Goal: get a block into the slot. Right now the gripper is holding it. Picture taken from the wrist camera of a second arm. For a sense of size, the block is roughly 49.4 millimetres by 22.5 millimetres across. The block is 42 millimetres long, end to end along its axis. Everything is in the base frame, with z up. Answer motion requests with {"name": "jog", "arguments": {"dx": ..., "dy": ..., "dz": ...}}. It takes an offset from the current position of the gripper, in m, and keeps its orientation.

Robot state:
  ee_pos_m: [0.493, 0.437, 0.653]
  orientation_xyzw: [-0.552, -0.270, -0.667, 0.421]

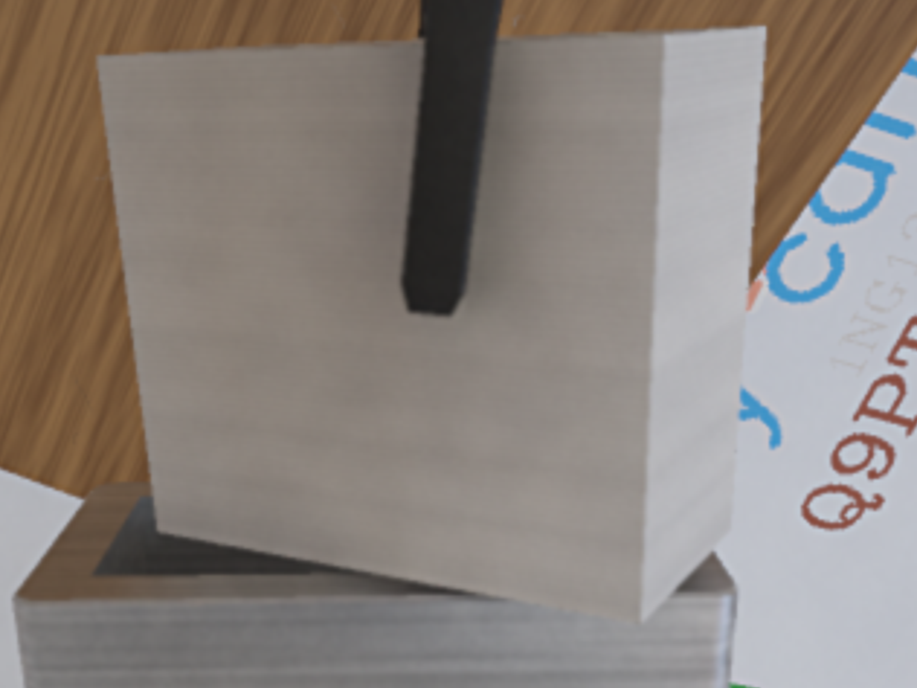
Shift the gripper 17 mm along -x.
{"name": "jog", "arguments": {"dx": -0.017, "dy": 0.000, "dz": 0.000}}
